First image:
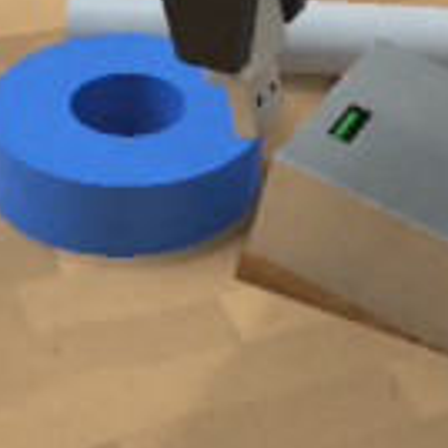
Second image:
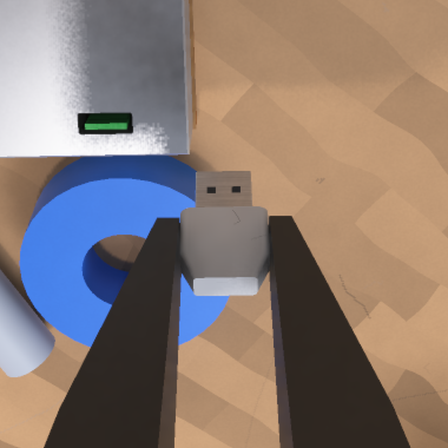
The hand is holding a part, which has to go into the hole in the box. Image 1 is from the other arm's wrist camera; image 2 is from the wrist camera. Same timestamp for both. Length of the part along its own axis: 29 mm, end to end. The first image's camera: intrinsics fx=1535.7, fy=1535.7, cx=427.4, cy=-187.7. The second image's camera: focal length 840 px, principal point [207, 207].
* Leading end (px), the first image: [261, 122]
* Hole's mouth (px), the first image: [350, 123]
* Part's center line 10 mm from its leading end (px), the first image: [250, 72]
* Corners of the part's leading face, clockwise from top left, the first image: [265, 106], [287, 106], [257, 138], [236, 138]
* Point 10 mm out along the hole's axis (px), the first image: [362, 82]
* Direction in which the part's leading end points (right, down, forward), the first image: [0.18, 0.95, 0.26]
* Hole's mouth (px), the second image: [105, 123]
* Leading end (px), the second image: [223, 177]
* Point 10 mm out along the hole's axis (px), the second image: [99, 136]
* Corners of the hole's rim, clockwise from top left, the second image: [76, 113], [132, 112], [133, 133], [78, 134]
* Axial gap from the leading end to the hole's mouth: 12 mm
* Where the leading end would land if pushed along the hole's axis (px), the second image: [223, 160]
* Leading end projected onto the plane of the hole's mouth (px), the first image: [248, 172]

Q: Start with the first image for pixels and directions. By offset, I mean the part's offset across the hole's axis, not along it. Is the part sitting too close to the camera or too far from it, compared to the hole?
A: Too close

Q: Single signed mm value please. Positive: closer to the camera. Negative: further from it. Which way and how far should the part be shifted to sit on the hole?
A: -23

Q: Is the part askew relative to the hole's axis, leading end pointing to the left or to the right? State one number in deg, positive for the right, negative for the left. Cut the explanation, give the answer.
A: 26.2

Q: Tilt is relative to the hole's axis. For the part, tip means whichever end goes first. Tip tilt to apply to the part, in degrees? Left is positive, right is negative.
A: +26.2°

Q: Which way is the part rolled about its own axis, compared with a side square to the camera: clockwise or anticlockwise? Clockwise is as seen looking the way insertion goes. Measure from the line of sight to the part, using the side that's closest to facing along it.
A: Clockwise

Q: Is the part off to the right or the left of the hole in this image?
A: The left

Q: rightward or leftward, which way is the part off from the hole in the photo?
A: leftward

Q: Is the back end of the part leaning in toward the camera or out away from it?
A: away

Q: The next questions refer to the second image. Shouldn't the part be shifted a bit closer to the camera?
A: Yes

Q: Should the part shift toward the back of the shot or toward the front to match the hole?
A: Toward the front

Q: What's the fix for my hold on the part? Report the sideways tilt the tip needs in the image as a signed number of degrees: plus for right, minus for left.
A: 6.7°

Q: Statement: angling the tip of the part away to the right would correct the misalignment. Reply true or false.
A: true

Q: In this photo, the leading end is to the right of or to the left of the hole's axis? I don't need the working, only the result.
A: Right

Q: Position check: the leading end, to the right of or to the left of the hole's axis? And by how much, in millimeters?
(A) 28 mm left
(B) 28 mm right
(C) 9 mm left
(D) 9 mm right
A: B
